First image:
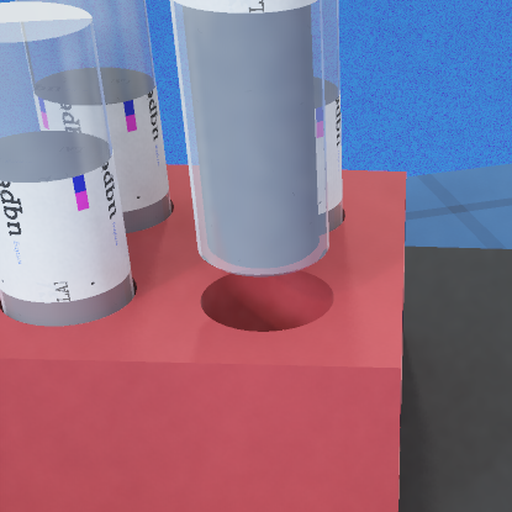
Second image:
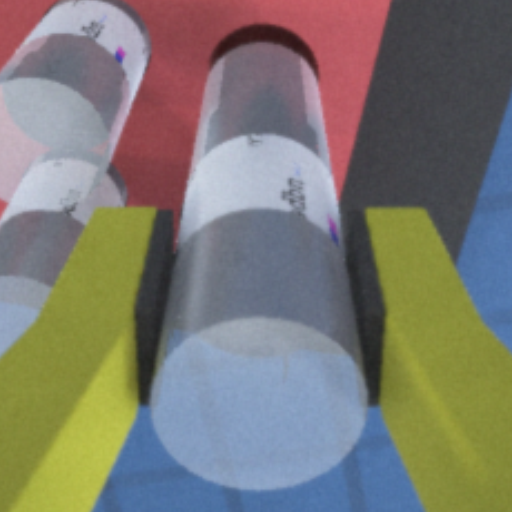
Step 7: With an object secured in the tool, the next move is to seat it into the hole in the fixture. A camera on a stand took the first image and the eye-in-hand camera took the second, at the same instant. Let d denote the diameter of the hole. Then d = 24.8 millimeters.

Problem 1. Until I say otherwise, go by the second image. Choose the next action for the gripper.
It's lined up and straight, so guide it straight in.
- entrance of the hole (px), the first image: (267, 297)
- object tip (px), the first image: (264, 249)
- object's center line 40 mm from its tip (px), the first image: (248, 20)
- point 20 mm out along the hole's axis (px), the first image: (260, 197)
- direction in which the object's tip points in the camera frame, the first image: [-0.04, 0.80, 0.60]
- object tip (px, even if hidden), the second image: (261, 94)
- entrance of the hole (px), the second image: (262, 77)
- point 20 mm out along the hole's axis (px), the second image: (262, 114)
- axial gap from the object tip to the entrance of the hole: 9.8 mm
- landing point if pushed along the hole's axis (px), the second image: (261, 77)
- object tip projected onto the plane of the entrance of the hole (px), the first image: (267, 297)
